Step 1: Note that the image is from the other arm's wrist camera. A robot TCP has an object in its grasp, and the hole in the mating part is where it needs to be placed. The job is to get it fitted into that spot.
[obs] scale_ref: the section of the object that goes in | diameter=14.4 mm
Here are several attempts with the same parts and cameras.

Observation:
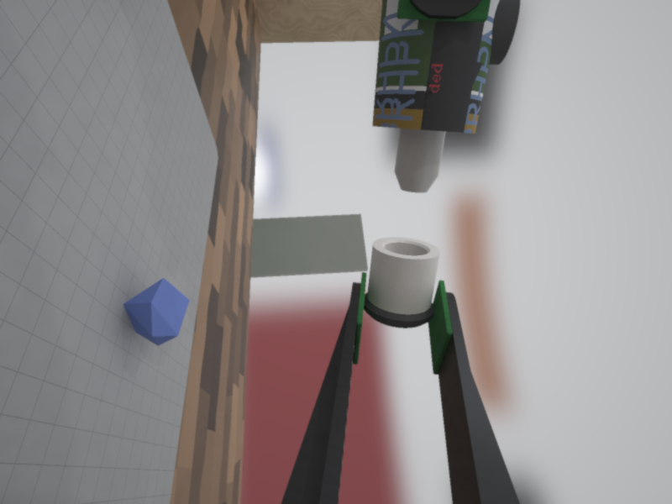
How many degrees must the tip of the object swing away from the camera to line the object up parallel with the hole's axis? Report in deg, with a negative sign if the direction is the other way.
0
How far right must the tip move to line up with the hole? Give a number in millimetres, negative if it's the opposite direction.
0.0
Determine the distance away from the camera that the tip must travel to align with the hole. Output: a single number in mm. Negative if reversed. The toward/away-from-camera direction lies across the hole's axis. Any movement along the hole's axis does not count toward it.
0.0
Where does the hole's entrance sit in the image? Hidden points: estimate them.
(406, 247)

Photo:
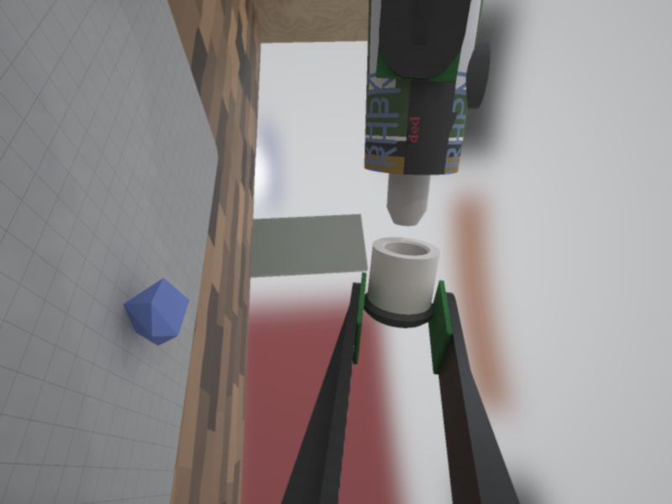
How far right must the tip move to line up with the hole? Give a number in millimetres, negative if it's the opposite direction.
1.4
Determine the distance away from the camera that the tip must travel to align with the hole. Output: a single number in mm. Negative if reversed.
-5.9
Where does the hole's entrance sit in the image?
(406, 247)

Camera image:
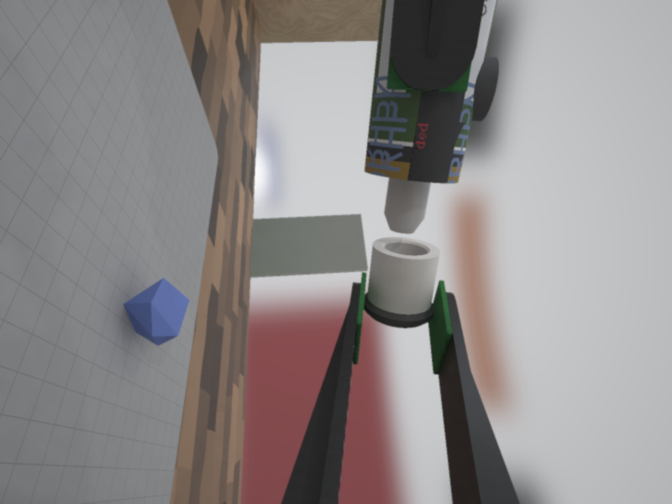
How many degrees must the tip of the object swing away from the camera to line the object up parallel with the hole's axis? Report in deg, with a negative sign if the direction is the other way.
2
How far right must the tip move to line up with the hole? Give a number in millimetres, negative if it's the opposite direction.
2.3
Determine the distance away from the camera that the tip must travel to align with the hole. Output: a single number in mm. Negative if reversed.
-3.3
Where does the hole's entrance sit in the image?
(406, 247)

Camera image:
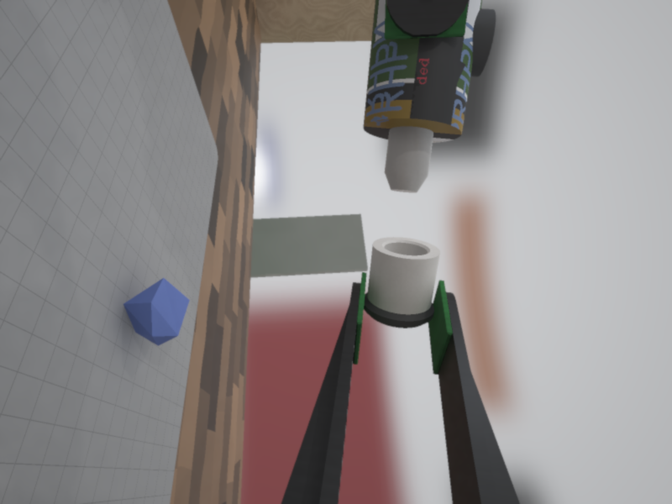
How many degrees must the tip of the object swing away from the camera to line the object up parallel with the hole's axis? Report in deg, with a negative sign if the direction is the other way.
14
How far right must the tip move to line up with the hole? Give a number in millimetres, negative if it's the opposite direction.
3.2
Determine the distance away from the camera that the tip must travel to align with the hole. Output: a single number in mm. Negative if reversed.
1.1
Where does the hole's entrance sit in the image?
(406, 247)

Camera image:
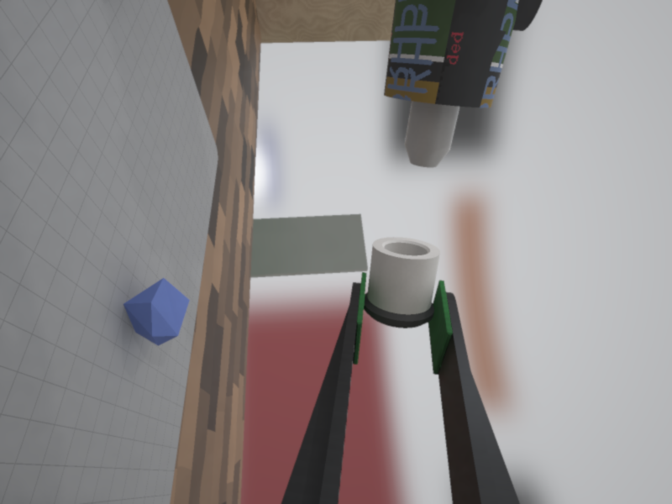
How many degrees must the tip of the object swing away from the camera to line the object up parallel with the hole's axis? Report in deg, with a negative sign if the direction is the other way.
-7
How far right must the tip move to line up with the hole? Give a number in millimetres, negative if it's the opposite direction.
-1.9
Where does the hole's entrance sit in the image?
(406, 247)

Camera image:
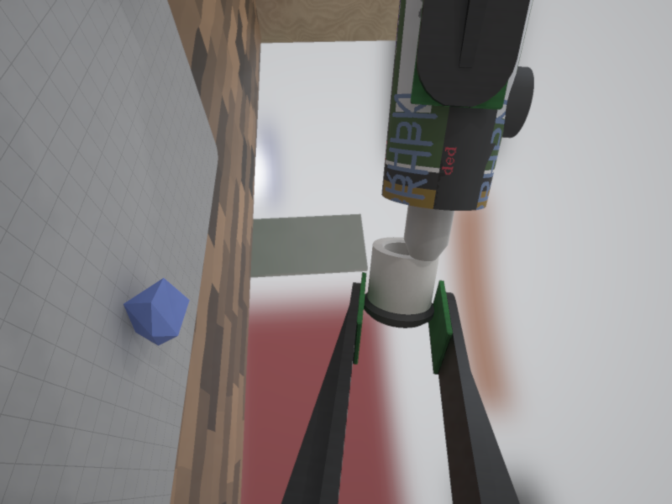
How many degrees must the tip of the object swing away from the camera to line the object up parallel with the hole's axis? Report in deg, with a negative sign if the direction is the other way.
0
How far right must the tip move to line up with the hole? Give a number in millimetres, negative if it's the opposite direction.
-6.2
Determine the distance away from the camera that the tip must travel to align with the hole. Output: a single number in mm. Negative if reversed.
7.8
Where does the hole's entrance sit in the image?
(406, 247)
